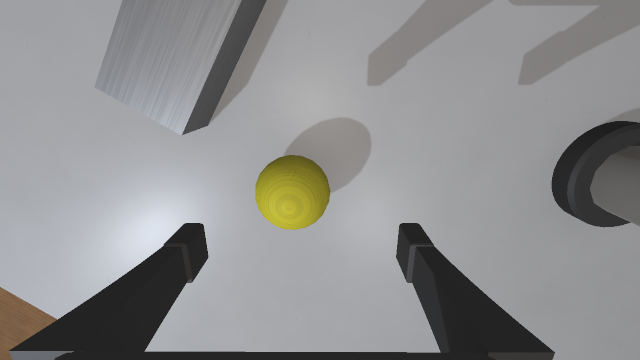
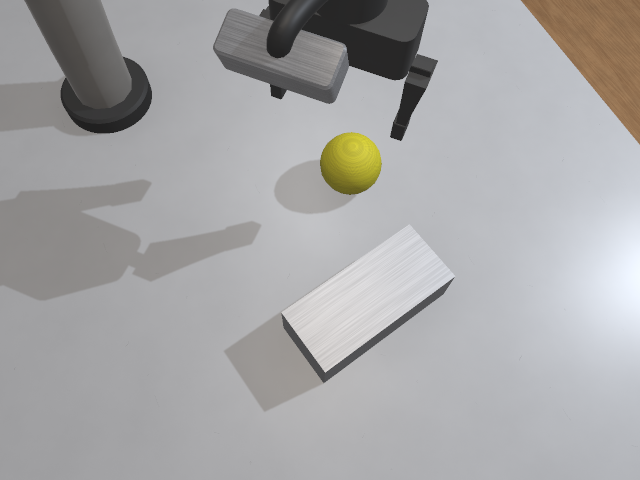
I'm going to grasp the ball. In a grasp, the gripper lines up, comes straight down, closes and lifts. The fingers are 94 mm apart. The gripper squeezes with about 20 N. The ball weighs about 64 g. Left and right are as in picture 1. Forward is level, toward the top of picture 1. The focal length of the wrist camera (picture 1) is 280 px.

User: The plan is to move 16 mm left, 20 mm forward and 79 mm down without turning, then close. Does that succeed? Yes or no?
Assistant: No

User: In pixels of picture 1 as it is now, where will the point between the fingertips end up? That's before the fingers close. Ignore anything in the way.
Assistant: (287, 160)

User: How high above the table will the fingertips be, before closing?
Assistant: 37 mm

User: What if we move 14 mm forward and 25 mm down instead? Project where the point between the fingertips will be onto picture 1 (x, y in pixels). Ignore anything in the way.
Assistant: (304, 195)

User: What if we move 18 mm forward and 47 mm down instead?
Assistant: (306, 177)
